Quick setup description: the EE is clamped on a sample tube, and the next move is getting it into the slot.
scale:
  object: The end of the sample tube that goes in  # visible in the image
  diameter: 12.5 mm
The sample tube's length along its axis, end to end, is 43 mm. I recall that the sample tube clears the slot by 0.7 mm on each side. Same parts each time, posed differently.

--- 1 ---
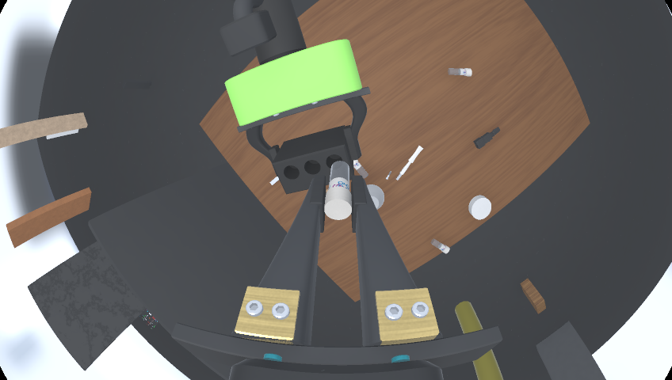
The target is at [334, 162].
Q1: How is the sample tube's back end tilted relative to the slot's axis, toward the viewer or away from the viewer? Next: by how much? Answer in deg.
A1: 2.3° away
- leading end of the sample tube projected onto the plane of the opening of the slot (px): [340, 149]

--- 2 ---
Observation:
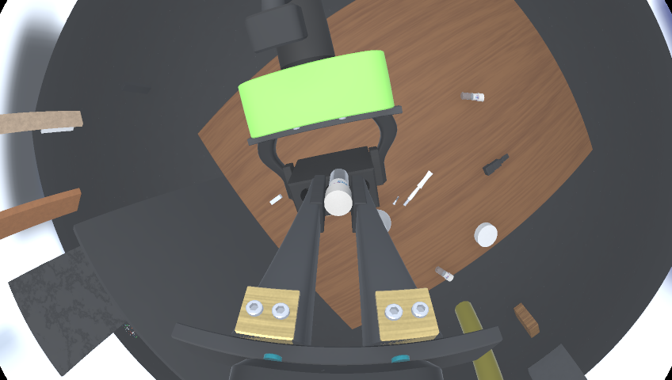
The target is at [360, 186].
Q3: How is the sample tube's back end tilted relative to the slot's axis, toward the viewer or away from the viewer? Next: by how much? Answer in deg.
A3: 6.9° toward
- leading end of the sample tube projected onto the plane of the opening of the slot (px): [339, 174]

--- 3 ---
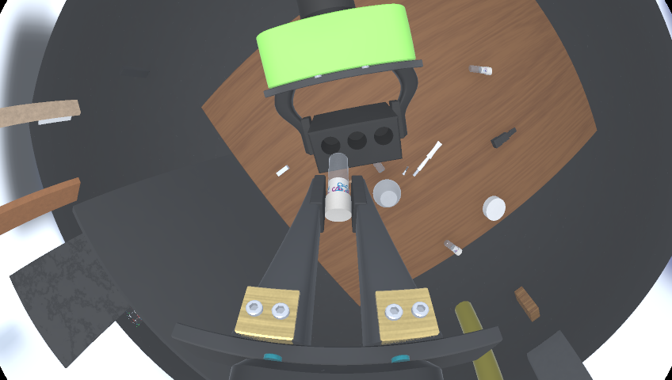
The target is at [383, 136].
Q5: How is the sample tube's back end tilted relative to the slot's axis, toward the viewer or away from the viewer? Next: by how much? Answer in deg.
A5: 20.2° away
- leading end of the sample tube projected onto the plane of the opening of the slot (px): [338, 150]

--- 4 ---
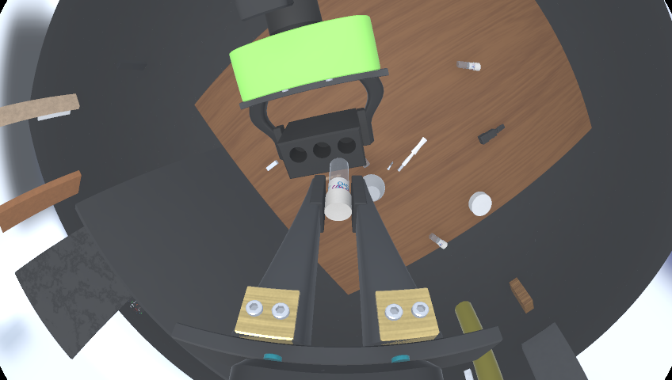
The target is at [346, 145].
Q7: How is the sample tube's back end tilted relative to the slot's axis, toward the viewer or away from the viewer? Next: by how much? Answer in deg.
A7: 6.1° away
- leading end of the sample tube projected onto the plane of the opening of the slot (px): [339, 150]
